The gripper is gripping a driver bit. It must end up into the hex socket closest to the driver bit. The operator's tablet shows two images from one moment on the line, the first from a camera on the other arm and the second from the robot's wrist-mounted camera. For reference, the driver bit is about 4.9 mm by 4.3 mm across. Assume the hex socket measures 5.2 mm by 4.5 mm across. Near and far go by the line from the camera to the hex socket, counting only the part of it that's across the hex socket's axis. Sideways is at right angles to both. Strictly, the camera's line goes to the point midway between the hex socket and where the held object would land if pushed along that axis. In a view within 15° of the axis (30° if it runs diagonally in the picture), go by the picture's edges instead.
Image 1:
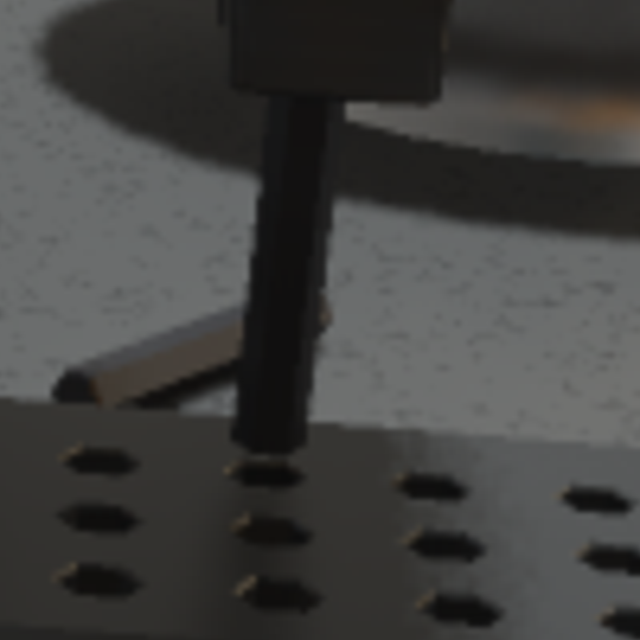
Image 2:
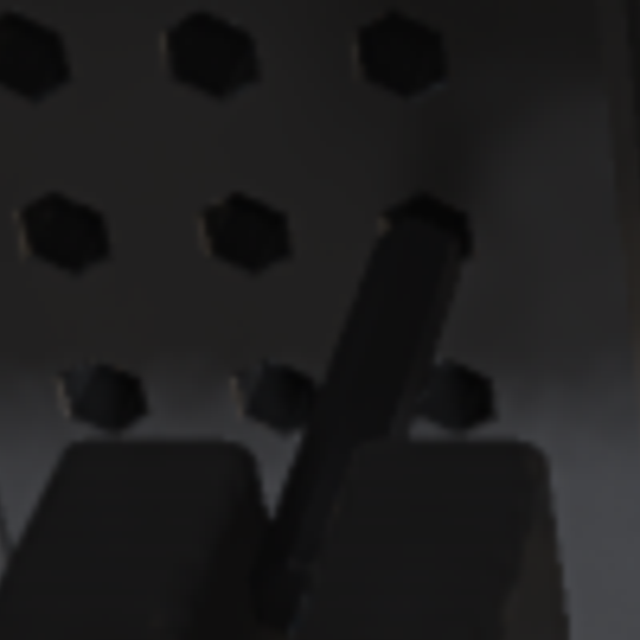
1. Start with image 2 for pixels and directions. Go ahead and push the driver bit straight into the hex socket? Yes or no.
Yes. It's lined up and straight, so slide it straight in.
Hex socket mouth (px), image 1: (265, 473)
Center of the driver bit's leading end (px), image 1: (267, 446)
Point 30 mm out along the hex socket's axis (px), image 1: (317, 20)
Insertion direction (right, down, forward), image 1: [-0.07, 0.90, 0.42]
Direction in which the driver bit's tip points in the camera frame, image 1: [-0.07, 0.90, 0.42]
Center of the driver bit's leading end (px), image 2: (420, 253)
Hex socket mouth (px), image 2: (427, 236)
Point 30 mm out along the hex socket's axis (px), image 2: (313, 561)
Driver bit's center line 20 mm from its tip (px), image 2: (346, 462)
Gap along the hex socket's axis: 1.9 mm
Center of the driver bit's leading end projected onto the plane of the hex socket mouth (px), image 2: (426, 235)
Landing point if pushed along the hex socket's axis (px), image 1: (264, 473)
